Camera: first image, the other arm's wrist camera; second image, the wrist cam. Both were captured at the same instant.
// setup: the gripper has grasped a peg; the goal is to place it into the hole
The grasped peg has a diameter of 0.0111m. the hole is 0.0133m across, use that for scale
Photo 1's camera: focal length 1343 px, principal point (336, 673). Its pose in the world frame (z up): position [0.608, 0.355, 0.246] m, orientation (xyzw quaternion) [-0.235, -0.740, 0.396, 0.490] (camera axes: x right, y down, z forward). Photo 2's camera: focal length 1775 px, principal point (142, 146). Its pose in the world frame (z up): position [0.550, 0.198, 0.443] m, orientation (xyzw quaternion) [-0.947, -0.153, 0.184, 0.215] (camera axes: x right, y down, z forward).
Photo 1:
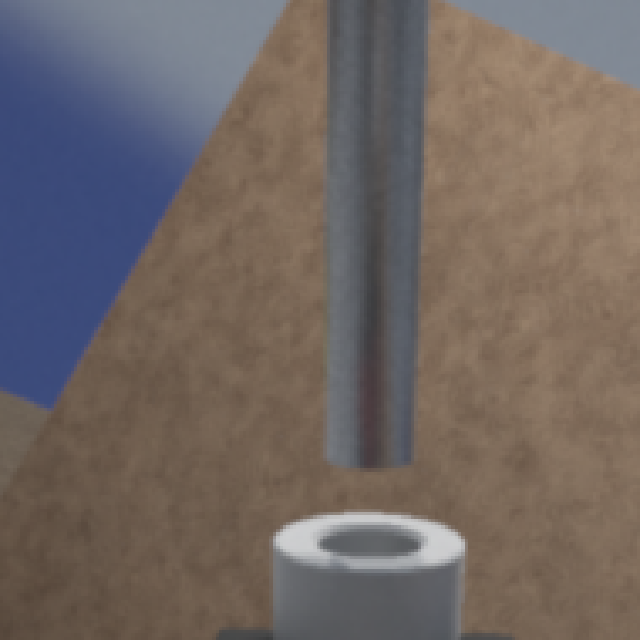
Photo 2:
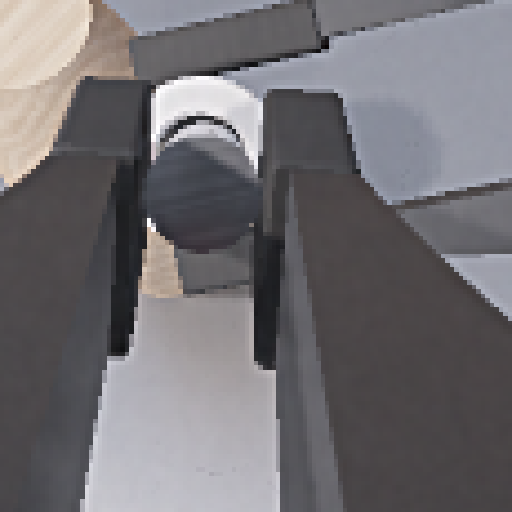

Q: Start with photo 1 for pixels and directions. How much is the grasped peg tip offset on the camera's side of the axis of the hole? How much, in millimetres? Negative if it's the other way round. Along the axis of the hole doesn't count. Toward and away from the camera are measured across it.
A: 0.5

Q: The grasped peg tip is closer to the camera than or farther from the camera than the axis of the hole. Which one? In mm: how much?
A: 0.5 mm closer
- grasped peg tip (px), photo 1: (370, 458)
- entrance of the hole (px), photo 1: (369, 539)
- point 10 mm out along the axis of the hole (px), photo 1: (371, 461)
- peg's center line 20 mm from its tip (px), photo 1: (373, 288)
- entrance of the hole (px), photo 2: (201, 160)
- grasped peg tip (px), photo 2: (204, 163)
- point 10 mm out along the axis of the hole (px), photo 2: (201, 163)
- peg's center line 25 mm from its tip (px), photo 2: (204, 170)
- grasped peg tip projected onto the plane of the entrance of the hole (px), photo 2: (204, 161)
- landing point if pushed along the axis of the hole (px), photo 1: (368, 540)
